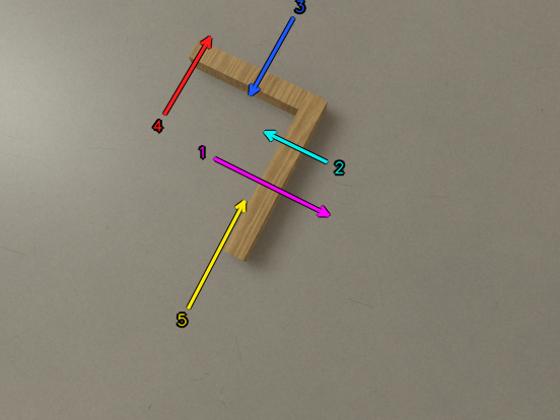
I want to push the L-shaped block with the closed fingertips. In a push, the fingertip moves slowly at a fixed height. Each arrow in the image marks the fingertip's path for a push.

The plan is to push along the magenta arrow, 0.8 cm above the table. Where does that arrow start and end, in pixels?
From [215, 158] to [327, 214]

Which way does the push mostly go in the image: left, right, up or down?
right

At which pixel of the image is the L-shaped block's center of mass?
[265, 134]

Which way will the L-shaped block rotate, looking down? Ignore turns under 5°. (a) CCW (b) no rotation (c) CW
a
